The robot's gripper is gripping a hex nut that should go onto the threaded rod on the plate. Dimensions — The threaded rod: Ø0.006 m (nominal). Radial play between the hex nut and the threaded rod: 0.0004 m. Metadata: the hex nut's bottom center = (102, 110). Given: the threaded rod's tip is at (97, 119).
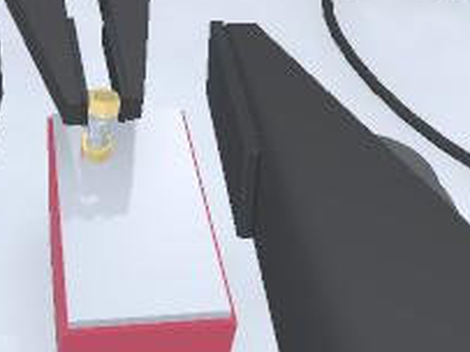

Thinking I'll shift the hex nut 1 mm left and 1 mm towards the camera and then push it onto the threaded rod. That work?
Not yet. Tilt the hex nut's back end 6.0 degrees left and 14.1 degrees towards the camera, pivoting on its bottom. Then make that move, and guide it straight on.
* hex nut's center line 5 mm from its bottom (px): (104, 96)
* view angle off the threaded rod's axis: 44.5 degrees
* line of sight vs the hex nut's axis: 59.5 degrees
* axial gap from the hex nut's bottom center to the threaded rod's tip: 3 mm
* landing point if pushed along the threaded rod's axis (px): (101, 116)
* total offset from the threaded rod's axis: 2 mm
